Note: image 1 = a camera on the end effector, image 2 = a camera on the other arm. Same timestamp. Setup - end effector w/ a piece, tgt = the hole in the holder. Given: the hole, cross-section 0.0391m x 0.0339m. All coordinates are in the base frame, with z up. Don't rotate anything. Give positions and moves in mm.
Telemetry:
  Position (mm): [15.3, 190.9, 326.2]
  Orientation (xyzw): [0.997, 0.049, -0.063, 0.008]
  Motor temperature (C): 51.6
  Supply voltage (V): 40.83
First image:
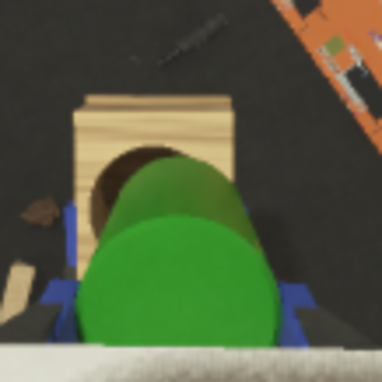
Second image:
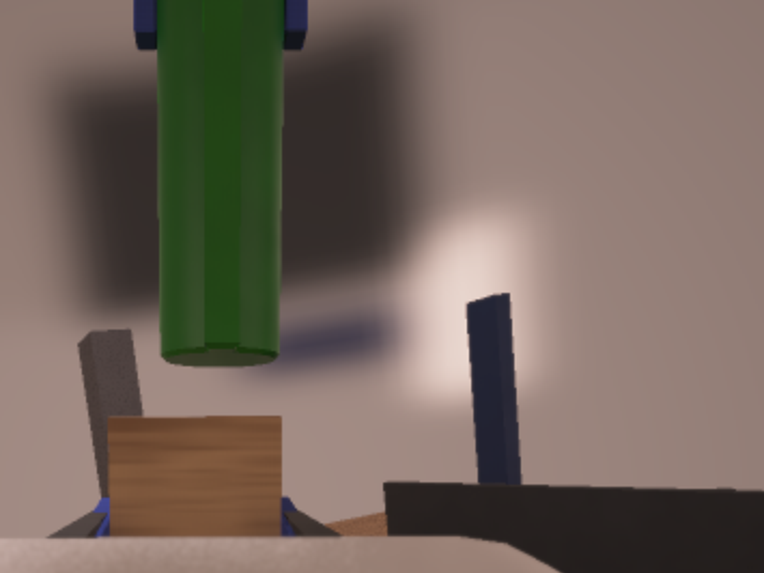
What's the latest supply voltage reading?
40.83 V
